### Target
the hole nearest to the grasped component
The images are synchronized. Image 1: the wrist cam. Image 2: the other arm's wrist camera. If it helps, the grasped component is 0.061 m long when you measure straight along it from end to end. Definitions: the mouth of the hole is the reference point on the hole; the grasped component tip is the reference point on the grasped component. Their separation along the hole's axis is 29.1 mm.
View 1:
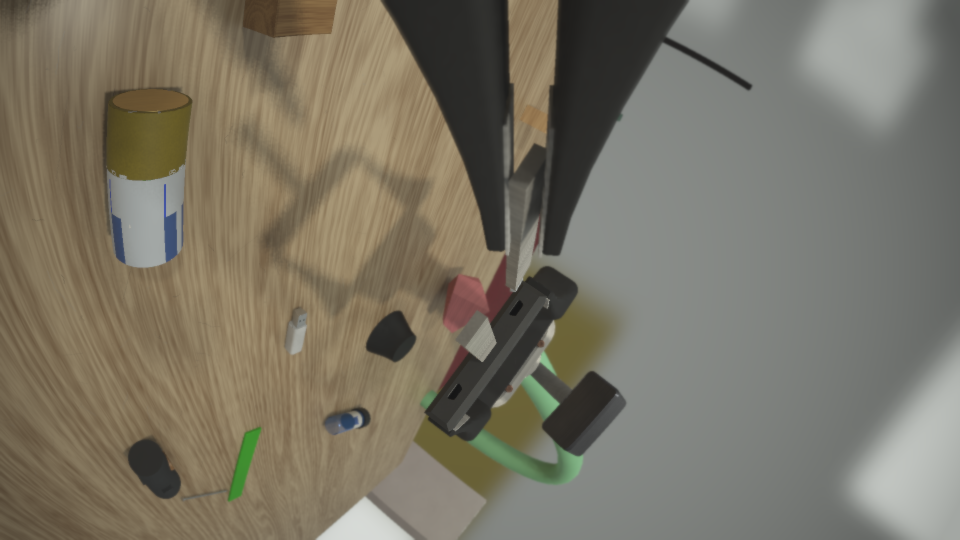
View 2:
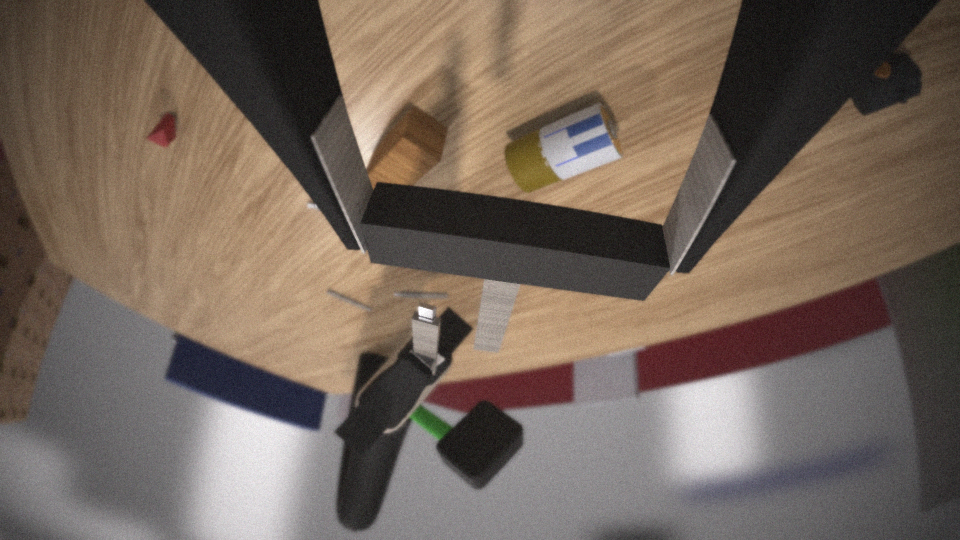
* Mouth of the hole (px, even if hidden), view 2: [424, 251]
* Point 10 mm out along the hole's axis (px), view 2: [426, 274]

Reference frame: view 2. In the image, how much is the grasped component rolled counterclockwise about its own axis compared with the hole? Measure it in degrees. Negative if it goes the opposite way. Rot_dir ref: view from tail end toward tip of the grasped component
+6
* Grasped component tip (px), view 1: [516, 284]
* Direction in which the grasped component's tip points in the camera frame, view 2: [0.13, -0.54, -0.83]

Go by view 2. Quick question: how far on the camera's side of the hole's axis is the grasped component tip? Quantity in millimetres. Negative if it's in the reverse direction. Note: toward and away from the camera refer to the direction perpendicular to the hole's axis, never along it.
-1.0

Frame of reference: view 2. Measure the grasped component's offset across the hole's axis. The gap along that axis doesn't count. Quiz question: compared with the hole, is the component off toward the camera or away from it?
Away from it
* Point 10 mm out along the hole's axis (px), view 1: [516, 302]

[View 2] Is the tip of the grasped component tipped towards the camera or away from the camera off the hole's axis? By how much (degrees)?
Towards, 1 deg
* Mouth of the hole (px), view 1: [516, 308]
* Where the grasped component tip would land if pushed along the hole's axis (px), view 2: [421, 248]
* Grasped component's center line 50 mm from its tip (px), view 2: [425, 361]
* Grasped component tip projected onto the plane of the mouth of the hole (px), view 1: [516, 305]
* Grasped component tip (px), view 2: [426, 306]

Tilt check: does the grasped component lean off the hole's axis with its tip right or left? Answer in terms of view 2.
Right

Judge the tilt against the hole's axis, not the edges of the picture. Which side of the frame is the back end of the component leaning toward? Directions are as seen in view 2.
Left

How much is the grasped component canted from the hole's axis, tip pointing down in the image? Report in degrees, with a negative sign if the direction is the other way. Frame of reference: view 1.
+3

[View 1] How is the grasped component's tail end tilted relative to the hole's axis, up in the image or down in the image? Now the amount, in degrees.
Up, 3 deg
